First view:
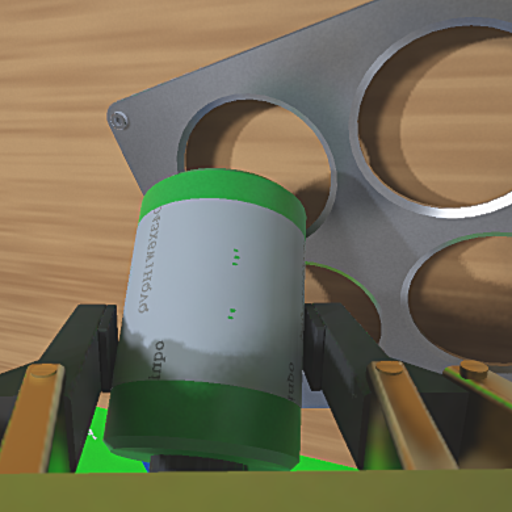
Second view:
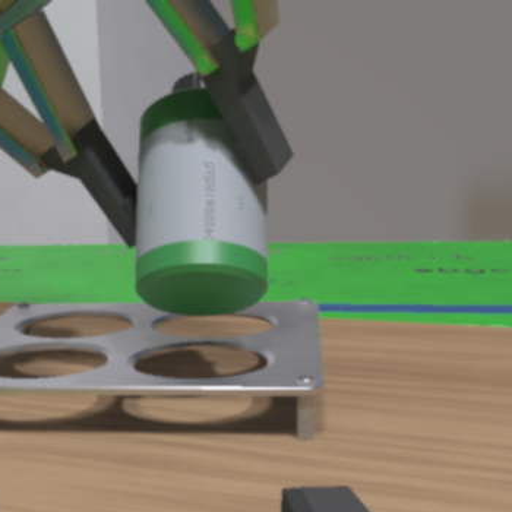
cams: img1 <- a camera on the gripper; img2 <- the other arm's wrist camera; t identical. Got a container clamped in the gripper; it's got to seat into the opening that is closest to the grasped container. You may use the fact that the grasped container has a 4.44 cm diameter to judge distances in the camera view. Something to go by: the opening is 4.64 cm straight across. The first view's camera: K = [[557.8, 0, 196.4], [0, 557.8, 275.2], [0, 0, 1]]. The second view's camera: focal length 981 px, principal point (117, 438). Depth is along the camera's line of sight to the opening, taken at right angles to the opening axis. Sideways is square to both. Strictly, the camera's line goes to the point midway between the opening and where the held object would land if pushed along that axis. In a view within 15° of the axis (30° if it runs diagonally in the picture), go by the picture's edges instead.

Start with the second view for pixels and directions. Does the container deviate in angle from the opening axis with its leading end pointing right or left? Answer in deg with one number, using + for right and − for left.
-2

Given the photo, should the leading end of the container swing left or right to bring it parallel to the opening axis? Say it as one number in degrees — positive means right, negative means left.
+2

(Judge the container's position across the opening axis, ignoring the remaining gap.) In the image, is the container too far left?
No

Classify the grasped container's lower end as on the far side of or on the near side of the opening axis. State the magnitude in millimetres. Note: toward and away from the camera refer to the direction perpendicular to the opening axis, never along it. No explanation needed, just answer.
0.5 mm to the near side

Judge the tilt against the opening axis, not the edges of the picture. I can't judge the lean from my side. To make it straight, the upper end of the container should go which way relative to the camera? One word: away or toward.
toward

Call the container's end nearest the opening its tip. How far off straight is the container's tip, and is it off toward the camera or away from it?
33°, toward the camera
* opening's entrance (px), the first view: (252, 177)
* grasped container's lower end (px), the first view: (223, 211)
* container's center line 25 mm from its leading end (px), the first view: (215, 296)
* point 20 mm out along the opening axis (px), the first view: (228, 208)
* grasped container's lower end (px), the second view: (201, 295)
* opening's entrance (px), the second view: (200, 358)
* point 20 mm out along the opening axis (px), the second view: (199, 301)
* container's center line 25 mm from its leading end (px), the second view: (201, 226)
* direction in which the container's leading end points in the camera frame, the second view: [-0.03, 0.97, -0.23]
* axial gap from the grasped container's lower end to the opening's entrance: 22.1 mm
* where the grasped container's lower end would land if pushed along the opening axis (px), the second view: (202, 359)
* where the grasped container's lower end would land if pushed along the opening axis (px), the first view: (250, 176)

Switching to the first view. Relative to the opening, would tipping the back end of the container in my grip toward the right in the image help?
No
